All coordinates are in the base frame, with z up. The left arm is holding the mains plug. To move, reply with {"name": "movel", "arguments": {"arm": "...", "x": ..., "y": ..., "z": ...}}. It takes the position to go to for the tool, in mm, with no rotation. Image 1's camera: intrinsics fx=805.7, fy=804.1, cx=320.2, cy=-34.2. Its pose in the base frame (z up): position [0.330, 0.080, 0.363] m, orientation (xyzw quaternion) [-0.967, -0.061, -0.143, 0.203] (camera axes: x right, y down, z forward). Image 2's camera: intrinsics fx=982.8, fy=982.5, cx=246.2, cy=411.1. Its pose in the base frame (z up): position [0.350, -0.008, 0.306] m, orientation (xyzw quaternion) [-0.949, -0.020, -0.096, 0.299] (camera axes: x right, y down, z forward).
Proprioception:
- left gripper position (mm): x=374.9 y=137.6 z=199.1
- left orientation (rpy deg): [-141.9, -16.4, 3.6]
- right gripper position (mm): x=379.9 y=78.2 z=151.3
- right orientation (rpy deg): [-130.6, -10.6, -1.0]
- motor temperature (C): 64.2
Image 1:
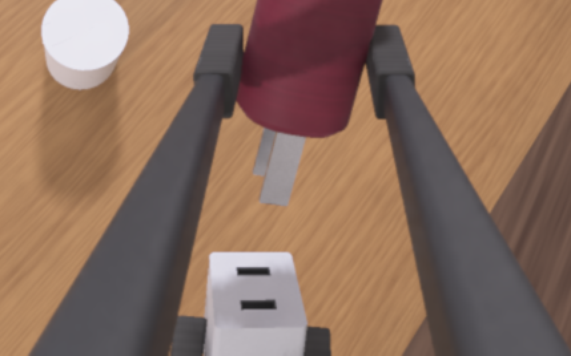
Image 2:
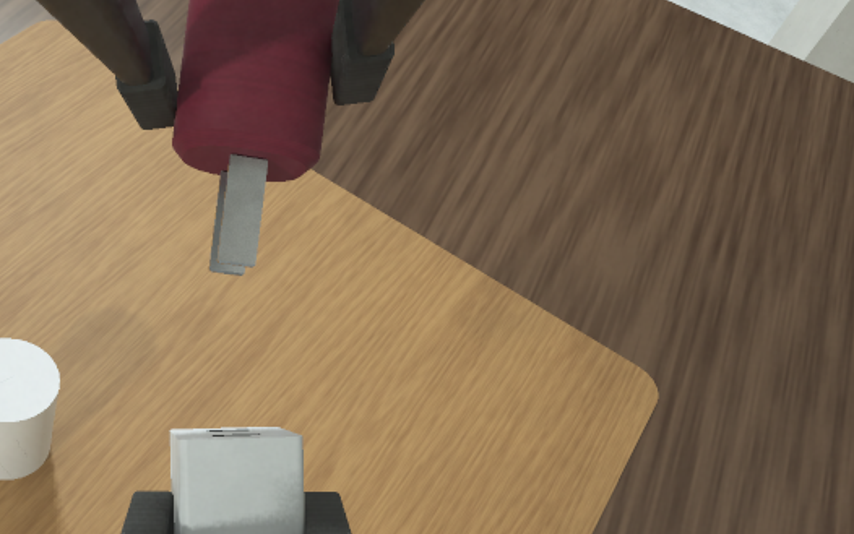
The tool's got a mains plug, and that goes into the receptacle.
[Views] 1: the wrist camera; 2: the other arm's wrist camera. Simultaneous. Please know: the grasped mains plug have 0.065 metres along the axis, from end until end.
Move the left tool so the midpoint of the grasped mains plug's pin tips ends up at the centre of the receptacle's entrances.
{"name": "movel", "arguments": {"arm": "left", "x": 378.7, "y": 117.9, "z": 178.6}}

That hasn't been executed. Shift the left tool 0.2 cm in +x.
{"name": "movel", "arguments": {"arm": "left", "x": 376.9, "y": 137.6, "z": 199.1}}
